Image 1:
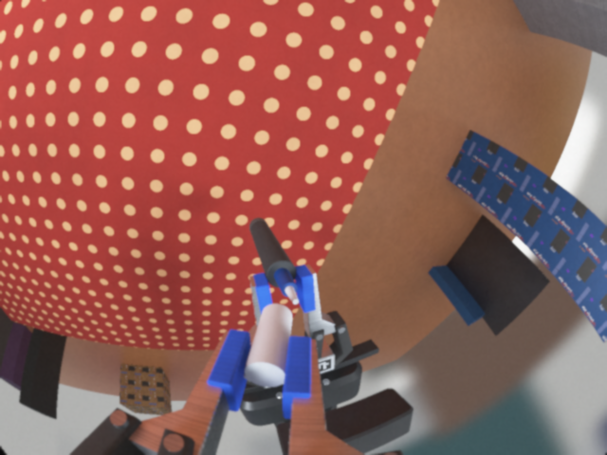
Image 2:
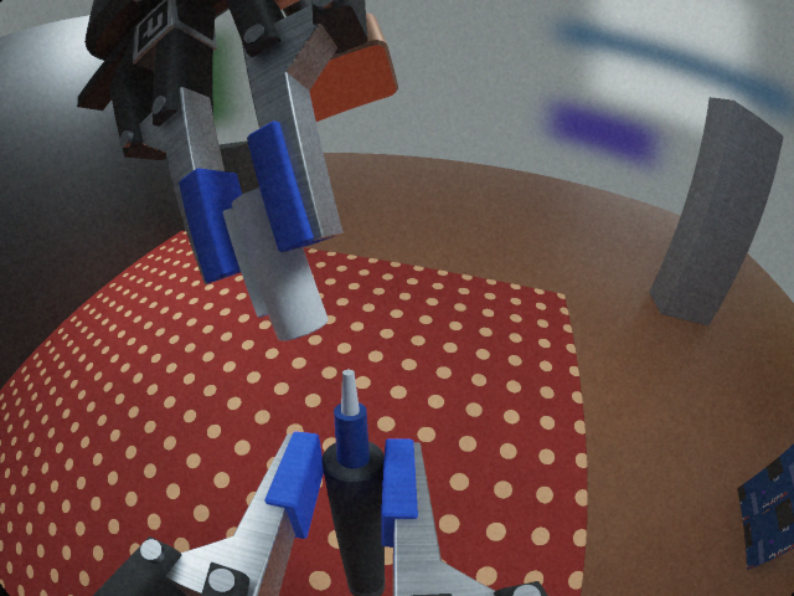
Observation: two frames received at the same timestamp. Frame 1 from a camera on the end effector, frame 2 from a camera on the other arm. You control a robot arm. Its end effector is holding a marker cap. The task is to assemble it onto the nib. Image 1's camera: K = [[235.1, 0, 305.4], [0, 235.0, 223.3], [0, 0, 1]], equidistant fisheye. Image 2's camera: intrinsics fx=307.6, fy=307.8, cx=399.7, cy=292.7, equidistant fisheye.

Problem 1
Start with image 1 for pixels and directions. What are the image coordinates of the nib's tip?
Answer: (295, 301)
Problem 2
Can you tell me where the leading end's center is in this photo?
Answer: (277, 315)
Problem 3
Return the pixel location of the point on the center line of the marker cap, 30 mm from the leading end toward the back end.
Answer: (265, 373)
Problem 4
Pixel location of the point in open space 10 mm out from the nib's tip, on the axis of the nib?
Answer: (302, 315)
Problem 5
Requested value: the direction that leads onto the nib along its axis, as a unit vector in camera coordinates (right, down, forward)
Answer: [-0.32, -0.26, 0.91]
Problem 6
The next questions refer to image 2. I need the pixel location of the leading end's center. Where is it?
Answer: (303, 330)
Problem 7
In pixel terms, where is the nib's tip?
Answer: (348, 372)
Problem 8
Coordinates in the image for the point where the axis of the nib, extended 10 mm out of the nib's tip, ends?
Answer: (346, 330)
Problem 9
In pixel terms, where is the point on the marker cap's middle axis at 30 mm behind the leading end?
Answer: (258, 198)
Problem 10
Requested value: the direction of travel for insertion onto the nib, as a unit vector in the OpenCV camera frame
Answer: [-0.03, 0.97, 0.25]
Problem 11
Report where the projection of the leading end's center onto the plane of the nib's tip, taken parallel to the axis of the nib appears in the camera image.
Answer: (306, 365)
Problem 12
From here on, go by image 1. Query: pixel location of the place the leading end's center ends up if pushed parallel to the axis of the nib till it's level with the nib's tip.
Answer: (272, 303)
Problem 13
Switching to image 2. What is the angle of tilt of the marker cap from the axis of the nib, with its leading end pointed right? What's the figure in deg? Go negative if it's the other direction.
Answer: 18.0
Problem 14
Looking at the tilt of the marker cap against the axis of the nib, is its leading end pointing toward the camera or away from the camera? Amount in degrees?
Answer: toward, 7.6 degrees
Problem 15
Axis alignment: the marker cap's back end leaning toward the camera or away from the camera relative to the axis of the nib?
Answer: away
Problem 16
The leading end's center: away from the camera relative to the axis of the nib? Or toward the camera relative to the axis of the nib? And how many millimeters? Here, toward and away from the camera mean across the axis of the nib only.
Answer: away, 4.2 mm
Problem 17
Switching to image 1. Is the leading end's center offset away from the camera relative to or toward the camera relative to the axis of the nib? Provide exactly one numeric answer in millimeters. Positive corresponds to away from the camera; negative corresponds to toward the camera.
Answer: -3.9
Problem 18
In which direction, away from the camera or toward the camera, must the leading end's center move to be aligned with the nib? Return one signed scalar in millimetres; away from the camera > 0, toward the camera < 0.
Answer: 3.9
